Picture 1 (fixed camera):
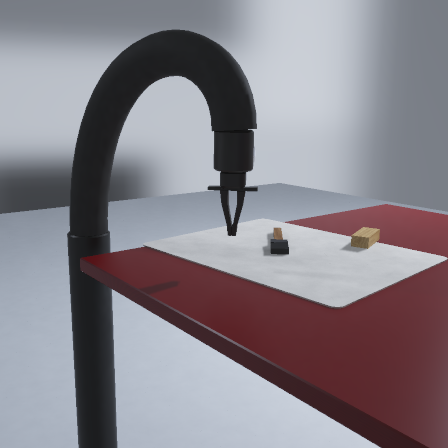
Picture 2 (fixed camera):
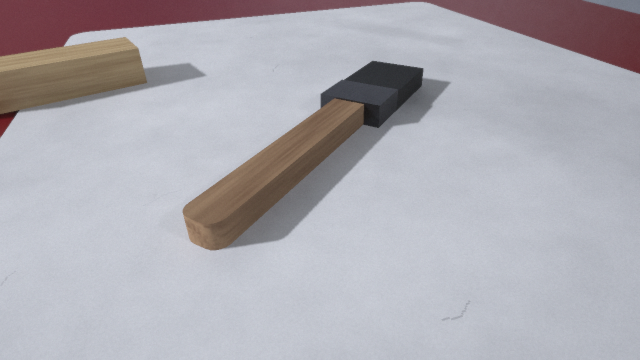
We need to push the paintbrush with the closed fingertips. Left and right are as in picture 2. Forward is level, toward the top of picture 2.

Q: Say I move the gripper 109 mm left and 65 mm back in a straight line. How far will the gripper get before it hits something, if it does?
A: All the way
